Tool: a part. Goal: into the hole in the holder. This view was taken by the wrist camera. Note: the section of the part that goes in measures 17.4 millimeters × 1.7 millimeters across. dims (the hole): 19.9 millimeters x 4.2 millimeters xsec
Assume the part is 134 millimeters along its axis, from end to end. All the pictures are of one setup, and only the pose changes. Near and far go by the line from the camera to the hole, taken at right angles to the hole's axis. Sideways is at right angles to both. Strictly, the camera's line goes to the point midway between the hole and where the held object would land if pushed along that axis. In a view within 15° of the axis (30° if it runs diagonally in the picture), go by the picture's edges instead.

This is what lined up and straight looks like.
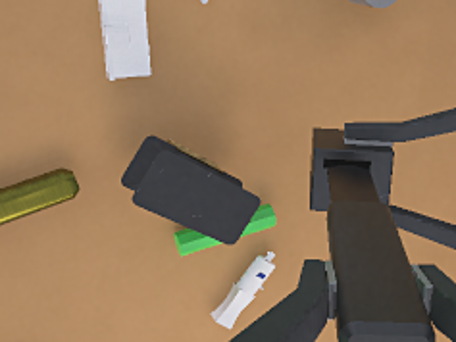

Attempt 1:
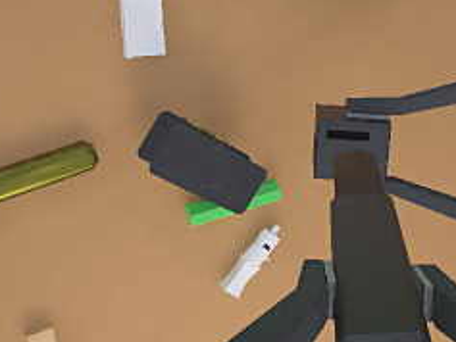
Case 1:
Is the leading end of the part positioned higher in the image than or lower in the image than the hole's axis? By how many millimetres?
0.0 mm
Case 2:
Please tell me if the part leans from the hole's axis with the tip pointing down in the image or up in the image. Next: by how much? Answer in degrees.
4° up
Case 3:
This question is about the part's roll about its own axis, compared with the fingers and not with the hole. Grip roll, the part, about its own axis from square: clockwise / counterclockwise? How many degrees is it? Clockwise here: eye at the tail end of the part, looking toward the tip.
7° counterclockwise
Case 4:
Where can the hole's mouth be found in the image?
(347, 135)
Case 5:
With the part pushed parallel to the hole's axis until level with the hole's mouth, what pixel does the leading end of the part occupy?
(348, 135)
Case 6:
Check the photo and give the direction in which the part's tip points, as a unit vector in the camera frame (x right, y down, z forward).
[-0.03, -0.38, 0.92]

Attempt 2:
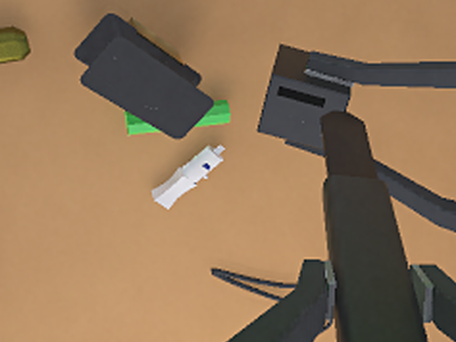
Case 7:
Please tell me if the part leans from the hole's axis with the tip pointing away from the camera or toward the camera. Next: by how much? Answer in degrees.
1° toward
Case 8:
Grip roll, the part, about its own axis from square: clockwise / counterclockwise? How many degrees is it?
5° clockwise
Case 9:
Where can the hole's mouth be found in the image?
(301, 97)
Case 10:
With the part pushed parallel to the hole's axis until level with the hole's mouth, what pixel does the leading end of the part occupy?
(341, 100)
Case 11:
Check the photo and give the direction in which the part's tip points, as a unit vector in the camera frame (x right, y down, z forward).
[-0.08, -0.54, 0.84]

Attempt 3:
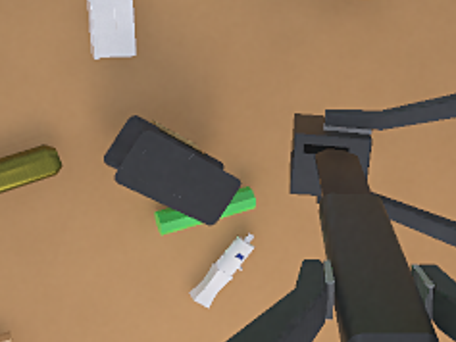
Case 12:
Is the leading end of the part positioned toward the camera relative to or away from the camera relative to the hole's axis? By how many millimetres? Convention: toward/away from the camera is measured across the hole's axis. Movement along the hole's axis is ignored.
3.1 mm toward
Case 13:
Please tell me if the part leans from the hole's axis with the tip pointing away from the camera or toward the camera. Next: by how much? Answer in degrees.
3° toward
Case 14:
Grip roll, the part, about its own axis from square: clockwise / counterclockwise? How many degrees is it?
0°
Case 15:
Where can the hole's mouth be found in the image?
(326, 150)
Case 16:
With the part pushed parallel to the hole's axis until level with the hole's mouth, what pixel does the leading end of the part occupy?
(332, 142)
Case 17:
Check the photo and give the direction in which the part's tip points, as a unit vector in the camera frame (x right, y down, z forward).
[-0.10, -0.38, 0.92]

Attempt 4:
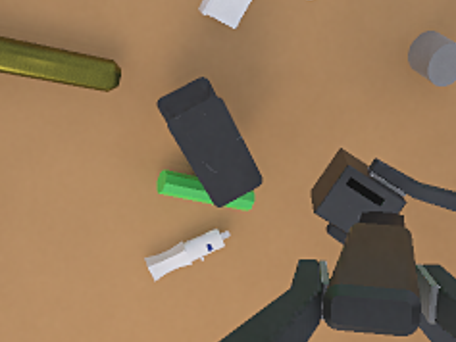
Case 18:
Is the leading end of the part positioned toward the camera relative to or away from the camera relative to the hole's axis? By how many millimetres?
3.8 mm away
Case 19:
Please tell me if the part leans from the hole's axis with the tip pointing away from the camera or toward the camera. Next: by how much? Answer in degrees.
13° away
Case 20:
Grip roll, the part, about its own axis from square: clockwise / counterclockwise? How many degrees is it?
0°
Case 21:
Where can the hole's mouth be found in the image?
(365, 192)
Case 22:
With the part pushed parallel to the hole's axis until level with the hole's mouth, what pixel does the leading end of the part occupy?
(374, 196)
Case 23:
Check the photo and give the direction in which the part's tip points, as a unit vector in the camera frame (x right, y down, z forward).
[0.09, -0.11, 0.99]
